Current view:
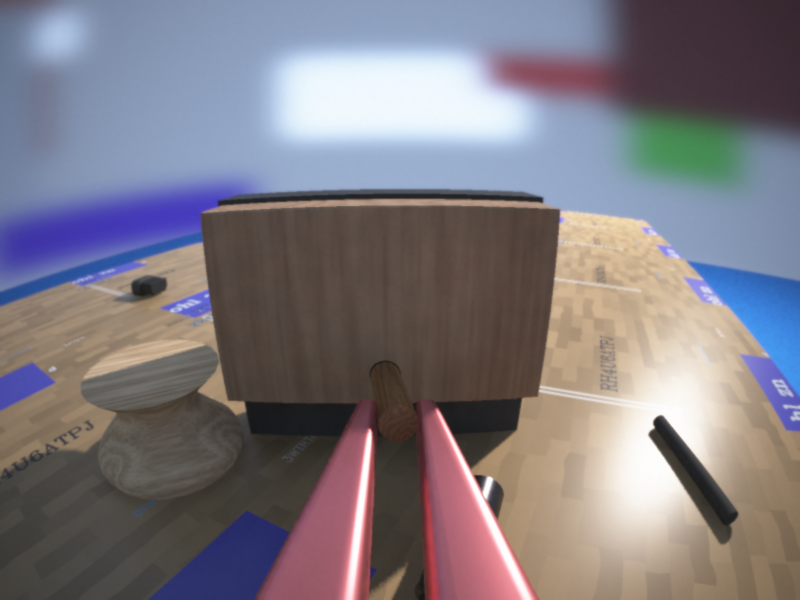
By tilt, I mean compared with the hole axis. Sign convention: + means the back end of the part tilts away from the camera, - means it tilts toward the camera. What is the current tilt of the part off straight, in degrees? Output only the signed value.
-12

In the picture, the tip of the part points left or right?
left

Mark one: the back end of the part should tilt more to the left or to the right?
left

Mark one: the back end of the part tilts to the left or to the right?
right

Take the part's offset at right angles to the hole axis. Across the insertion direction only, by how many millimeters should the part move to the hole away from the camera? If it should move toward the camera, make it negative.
+0.9 mm

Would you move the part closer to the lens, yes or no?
No
